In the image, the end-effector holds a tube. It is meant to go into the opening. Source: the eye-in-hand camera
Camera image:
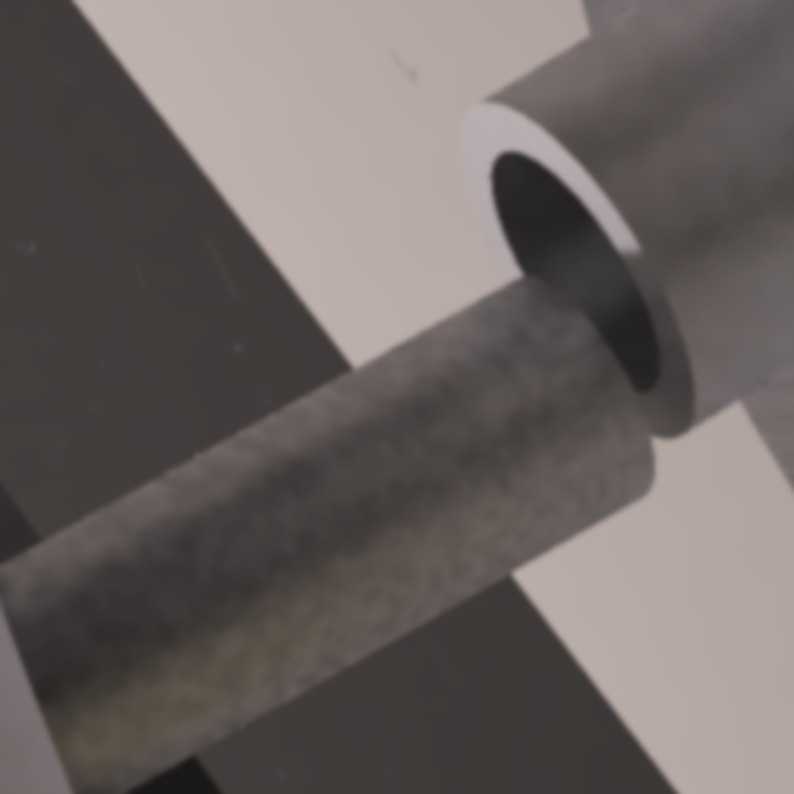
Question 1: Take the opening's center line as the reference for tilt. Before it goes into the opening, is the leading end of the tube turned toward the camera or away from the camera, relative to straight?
away

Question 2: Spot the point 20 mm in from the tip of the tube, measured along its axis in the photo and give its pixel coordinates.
(237,580)

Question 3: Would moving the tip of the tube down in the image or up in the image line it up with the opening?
Up

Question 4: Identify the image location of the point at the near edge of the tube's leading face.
(620,365)

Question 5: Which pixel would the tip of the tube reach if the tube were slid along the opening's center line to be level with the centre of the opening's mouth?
(613,367)

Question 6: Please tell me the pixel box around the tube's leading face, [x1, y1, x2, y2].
[504, 276, 655, 498]

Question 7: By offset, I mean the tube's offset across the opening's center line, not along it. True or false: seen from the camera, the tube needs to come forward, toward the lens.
True

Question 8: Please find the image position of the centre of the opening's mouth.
(573,272)

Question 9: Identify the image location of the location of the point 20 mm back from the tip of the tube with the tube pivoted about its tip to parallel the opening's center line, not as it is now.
(242,596)

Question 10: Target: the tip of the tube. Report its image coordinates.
(578,388)

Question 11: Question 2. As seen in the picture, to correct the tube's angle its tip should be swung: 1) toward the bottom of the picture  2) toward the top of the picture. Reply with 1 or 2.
2

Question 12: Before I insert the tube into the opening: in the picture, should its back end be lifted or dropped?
Dropped

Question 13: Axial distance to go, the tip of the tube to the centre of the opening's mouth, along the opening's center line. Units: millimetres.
2 mm

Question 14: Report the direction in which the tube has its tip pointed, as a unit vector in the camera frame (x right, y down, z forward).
[0.87, -0.48, 0.12]

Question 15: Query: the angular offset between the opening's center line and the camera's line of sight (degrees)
71
